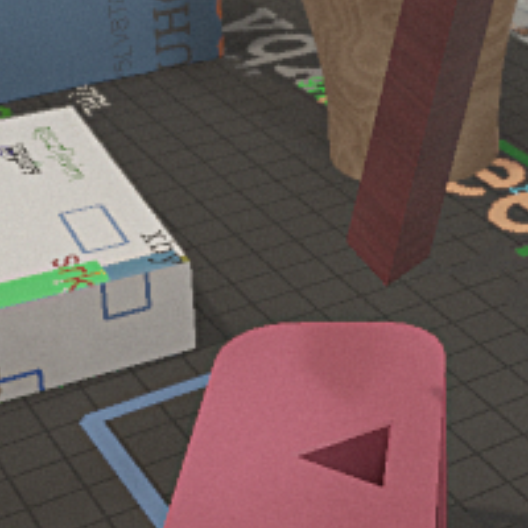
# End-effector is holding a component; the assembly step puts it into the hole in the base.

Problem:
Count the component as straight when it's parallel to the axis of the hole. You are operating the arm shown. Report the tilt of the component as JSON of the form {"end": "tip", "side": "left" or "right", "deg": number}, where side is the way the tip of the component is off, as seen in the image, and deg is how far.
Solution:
{"end": "tip", "side": "left", "deg": 14}
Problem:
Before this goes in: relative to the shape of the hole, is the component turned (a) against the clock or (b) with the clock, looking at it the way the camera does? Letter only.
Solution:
b
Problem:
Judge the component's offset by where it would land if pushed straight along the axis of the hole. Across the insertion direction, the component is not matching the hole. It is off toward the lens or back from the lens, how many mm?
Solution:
Back from the lens, 4.4 mm.
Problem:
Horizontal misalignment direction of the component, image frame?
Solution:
right
